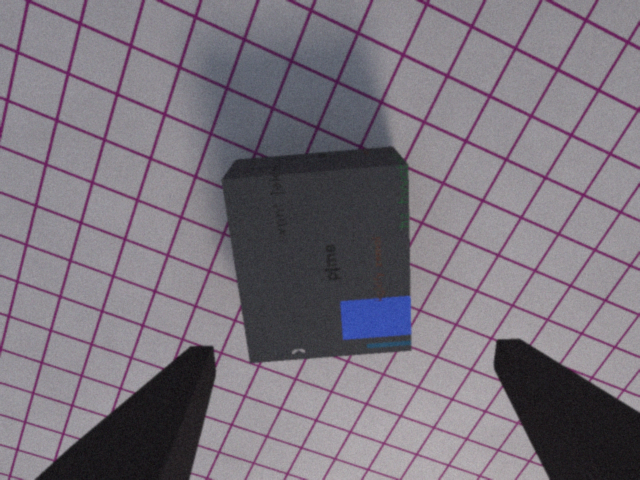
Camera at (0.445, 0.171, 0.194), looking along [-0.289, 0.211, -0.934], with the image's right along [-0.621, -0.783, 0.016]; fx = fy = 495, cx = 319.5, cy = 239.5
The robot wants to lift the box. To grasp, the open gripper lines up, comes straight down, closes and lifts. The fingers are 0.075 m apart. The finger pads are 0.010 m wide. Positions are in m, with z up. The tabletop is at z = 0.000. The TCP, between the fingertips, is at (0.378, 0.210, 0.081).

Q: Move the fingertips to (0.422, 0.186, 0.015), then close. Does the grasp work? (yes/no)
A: no

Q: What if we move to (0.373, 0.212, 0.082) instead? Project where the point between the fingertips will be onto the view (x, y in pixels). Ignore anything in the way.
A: (361, 372)

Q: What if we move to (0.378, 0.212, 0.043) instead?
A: (339, 295)

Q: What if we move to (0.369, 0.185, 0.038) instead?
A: (417, 262)

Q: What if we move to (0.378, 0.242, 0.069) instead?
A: (268, 388)

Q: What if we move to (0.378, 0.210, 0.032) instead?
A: (343, 276)

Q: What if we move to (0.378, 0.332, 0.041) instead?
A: (100, 462)

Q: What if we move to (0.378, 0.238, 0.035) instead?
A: (282, 324)
